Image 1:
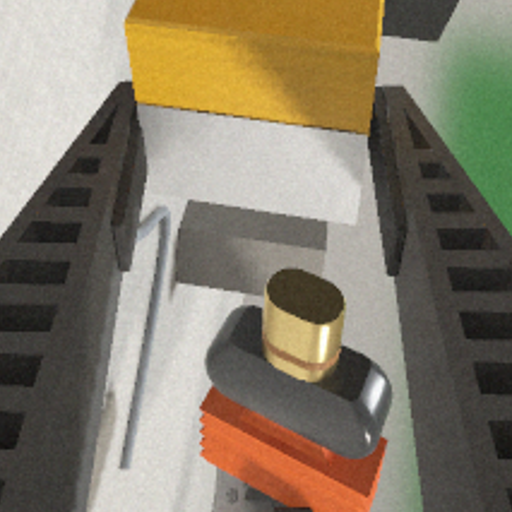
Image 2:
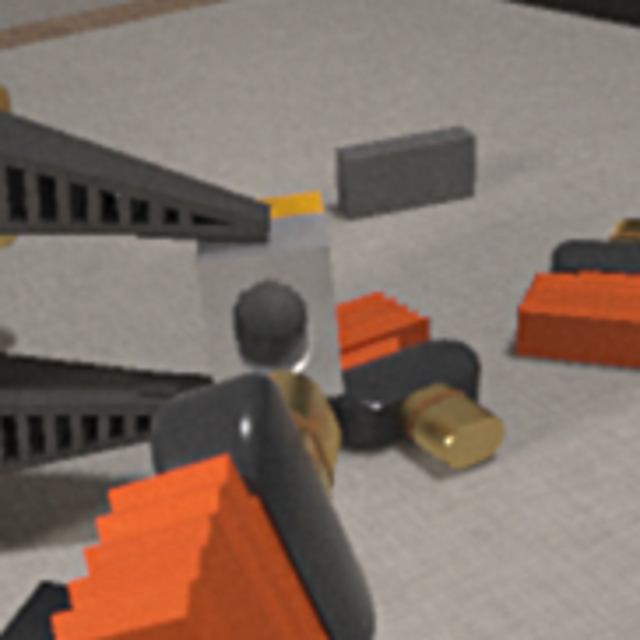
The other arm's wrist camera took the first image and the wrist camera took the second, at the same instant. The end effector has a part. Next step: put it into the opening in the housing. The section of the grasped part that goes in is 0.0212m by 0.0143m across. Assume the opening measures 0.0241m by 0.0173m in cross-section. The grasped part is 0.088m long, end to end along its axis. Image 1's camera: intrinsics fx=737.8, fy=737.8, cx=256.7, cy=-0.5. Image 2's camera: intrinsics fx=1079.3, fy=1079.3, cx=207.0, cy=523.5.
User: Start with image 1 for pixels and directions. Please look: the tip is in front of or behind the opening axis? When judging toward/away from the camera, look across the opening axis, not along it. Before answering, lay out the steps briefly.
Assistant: Image 1: tip at (305, 295), opening at (265, 142)
Image 2: tip at (294, 418), opening at (271, 331)
Let g be the gap along the axis, d the offset away from image 1's camera, and s the offset to the right in image 1
s ≈ 10.0 mm
In image 1 it looks 37.7 mm out along the axis: 0.64 g - 0.77 d + 0.04 s = 37.7
In image 2 it looks 3.7 mm across the axis (right is positive): 1.0 d + 0.03 s = 3.7
Solving: g = 62.4 mm, d = 3.4 mm
=> behind
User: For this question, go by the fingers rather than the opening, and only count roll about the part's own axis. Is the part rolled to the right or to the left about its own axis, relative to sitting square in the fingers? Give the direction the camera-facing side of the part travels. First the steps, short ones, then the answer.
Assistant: Across its tip, its midline runs from (270, 279) to (342, 311)
Square in the fingers, that would run from (266, 294) to (344, 296)
So it's rolled about 26° to the left
=> left
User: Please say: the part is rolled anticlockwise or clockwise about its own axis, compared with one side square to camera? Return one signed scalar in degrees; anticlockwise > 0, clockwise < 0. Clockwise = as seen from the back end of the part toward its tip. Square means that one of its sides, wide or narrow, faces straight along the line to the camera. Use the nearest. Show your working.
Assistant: Across its tip, its midline runs from (270, 279) to (342, 311)
Square to the camera, that would run from (266, 289) to (344, 300)
So it's rolled about 18° anticlockwise
=> 18
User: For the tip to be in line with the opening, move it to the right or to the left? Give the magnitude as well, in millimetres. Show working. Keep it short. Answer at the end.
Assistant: Tip at (305, 295), opening at (265, 142)
Gap along the axis ≈ 62.5 mm
Pushed straight in, it lands at (316, 132)
Its miss has a component of 50.6 px to the right
Scale that way ≈ 5.06 px/mm
Offset = 50.6 / 5.06 = 10.0 mm
=> 10.0 mm left
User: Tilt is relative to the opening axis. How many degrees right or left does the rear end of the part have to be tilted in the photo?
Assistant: 2° right.
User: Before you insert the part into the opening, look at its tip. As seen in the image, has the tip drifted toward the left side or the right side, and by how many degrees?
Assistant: The right side, 2 degrees
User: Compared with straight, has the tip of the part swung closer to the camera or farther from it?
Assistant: farther
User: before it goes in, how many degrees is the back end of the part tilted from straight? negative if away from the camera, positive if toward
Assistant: +8°
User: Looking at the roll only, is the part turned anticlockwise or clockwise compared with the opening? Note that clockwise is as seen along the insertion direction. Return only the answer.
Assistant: anticlockwise
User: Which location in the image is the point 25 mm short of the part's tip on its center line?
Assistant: (299, 354)
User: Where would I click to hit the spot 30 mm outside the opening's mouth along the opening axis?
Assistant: (265, 230)
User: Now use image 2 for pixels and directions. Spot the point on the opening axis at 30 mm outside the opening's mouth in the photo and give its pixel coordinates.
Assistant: (273, 388)
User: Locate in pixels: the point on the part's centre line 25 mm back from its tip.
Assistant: (278, 493)
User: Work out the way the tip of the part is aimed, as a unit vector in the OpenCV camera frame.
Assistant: [0.17, -0.57, 0.80]
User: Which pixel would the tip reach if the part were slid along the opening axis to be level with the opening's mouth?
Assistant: (285, 290)
